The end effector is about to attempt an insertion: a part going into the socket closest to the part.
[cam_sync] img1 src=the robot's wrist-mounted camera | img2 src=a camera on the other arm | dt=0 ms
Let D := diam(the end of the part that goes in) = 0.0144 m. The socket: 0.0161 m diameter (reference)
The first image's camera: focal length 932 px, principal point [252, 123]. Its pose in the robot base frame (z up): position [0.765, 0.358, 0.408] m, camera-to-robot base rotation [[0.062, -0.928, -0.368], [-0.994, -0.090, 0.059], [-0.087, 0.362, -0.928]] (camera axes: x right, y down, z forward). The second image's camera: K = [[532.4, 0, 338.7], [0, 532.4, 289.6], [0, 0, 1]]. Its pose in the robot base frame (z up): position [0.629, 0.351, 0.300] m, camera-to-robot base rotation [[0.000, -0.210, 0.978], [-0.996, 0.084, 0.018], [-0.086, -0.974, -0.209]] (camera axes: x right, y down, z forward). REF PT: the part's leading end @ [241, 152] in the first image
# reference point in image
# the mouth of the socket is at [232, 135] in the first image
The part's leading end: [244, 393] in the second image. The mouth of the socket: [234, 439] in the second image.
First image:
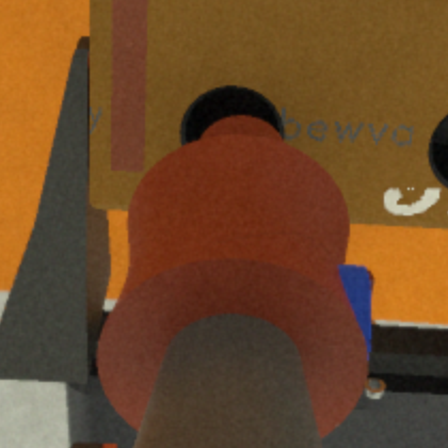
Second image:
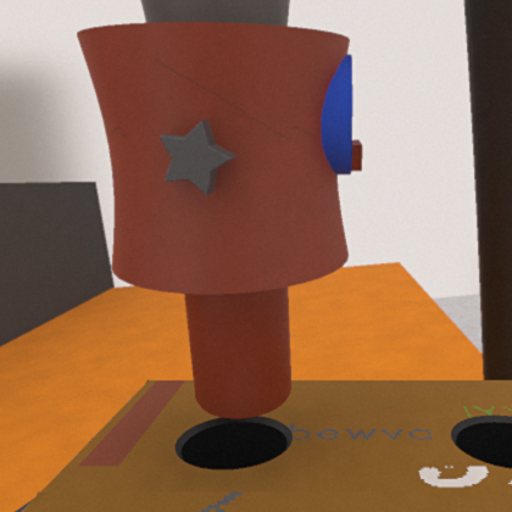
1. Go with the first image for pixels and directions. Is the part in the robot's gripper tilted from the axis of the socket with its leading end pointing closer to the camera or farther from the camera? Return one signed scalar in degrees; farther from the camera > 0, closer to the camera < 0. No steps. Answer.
-8.2
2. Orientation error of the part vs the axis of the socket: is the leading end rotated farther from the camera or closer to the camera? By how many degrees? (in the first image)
closer, 8.2°
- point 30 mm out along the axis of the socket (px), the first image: [227, 214]
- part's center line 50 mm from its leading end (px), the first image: [232, 375]
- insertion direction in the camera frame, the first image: [0.00, -0.36, 0.93]
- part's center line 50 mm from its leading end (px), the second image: [218, 28]
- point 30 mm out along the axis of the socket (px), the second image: [226, 246]
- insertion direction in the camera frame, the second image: [0.00, 0.98, 0.20]
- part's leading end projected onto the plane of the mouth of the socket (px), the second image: [246, 439]
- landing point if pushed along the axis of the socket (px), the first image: [242, 135]
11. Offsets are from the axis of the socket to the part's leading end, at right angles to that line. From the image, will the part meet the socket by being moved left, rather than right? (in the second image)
Yes
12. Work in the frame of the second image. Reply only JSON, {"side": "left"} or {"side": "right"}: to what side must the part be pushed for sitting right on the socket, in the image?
{"side": "left"}
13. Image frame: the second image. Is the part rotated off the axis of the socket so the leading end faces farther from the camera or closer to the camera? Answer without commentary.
farther
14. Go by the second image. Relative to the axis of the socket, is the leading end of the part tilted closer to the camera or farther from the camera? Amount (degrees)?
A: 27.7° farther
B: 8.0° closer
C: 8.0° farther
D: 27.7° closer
C
